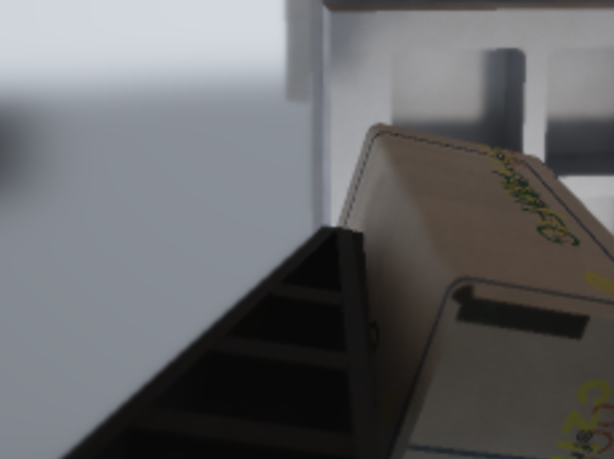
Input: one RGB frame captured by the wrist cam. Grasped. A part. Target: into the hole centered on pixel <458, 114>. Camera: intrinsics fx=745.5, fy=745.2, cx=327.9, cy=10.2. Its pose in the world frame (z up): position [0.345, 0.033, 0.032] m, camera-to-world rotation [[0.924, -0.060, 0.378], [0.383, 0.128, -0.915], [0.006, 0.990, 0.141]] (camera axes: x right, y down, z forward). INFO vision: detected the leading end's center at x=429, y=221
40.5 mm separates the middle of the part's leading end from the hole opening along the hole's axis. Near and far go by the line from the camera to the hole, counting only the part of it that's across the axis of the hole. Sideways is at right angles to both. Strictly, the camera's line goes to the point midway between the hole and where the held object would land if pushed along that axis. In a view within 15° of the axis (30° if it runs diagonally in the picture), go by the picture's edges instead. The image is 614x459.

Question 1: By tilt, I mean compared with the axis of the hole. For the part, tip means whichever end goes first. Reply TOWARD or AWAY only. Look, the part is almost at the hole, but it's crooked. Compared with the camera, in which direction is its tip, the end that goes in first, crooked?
TOWARD

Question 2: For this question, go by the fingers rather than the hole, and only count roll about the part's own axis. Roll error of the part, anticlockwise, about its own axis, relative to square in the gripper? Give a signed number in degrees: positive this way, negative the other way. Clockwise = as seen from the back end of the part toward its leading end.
-6

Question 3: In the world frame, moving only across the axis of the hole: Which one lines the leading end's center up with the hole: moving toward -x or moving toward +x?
+x

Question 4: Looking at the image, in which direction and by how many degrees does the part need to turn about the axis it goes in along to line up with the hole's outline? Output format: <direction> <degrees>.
counterclockwise 16

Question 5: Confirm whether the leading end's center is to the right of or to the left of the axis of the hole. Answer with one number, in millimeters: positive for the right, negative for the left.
-11.2

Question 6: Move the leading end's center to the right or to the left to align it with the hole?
right

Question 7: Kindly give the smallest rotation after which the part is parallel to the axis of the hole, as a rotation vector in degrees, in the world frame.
[-7, -3, 7]

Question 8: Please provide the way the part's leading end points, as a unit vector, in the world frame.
[0.23, -0.97, -0.13]

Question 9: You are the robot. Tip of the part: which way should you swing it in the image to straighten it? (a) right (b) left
a

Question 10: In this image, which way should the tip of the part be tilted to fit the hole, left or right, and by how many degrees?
Right, 3 degrees

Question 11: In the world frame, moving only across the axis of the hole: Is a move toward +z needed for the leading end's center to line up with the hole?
no

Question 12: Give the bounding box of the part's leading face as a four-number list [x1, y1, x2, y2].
[321, 124, 537, 309]

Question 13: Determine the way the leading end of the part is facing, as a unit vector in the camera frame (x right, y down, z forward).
[-0.16, -0.26, 0.95]

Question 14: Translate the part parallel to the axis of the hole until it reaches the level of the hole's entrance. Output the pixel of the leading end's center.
x=390, y=125

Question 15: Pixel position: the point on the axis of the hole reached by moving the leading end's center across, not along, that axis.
x=526, y=207

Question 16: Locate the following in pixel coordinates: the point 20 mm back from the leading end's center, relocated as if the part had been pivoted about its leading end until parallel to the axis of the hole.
x=464, y=309
